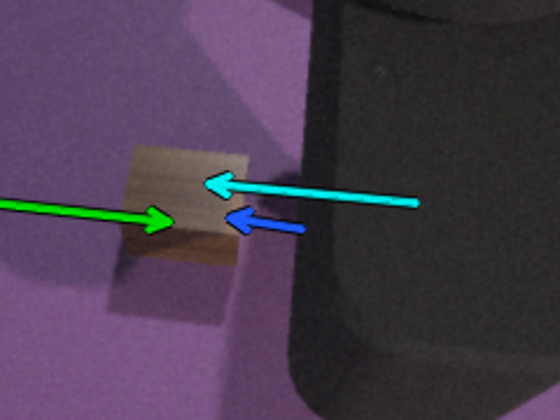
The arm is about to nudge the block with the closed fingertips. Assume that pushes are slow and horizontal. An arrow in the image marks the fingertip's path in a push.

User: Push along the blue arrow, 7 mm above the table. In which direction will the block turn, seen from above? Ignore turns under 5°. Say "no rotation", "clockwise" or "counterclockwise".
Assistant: no rotation
